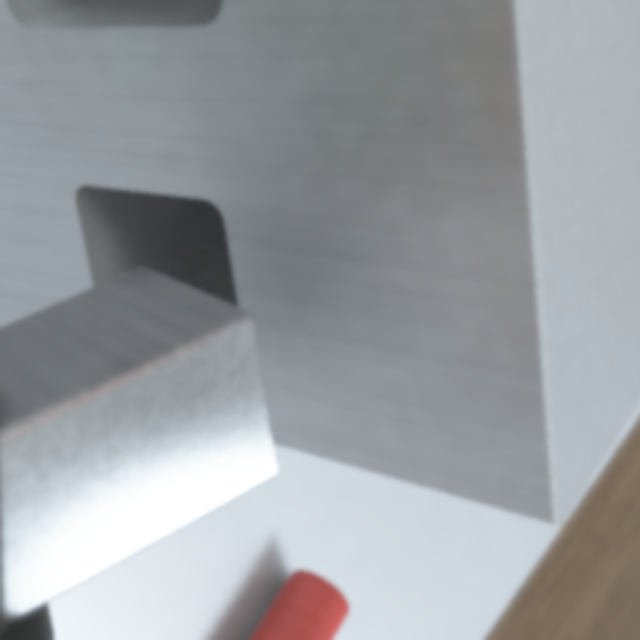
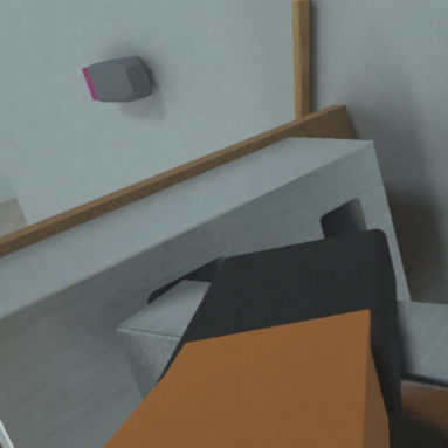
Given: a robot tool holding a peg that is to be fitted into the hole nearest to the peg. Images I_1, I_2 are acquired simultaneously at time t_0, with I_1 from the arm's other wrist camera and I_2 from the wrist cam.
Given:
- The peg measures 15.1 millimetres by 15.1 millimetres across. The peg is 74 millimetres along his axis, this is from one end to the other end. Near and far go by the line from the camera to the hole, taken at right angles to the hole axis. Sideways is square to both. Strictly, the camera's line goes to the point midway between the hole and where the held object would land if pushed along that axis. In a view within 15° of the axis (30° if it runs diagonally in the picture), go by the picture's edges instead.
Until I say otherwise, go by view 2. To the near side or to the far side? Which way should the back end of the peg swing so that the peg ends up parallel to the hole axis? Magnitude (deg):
Near side, 11°
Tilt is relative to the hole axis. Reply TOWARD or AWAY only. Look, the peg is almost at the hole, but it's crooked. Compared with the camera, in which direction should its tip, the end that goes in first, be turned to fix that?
AWAY
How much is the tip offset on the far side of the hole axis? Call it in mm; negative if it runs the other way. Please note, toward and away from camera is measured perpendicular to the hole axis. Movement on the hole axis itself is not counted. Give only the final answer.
-8.3
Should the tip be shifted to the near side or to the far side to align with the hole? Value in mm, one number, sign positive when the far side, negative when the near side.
8.3
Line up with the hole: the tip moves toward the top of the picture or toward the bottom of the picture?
Up
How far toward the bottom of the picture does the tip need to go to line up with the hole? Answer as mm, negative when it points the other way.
-6.9
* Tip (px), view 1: (209, 363)
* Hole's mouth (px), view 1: (157, 274)
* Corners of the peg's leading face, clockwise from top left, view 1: (147, 268), (254, 315), (276, 466), (171, 404)
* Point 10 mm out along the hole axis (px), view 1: (92, 323)
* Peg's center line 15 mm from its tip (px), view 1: (63, 436)
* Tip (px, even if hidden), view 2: (164, 341)
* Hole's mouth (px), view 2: (202, 313)
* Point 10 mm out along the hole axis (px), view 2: (230, 327)
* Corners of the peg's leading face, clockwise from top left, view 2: (116, 329), (182, 282), (206, 351), (145, 403)
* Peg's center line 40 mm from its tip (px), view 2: (372, 377)
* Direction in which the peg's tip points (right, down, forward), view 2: [-0.86, 0.03, 0.52]
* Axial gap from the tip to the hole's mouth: 7.8 mm
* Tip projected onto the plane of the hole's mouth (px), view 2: (145, 329)
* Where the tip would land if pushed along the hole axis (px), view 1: (258, 321)
